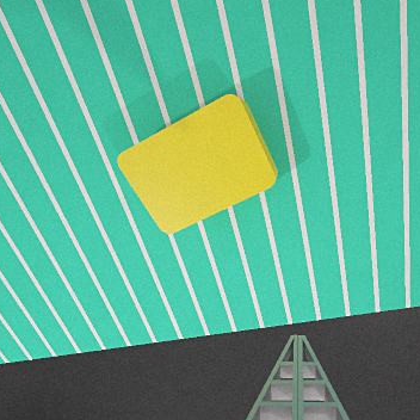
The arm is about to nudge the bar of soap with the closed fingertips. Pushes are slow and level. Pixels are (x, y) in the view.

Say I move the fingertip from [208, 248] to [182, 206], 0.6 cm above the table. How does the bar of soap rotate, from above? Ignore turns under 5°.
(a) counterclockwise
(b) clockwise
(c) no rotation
b
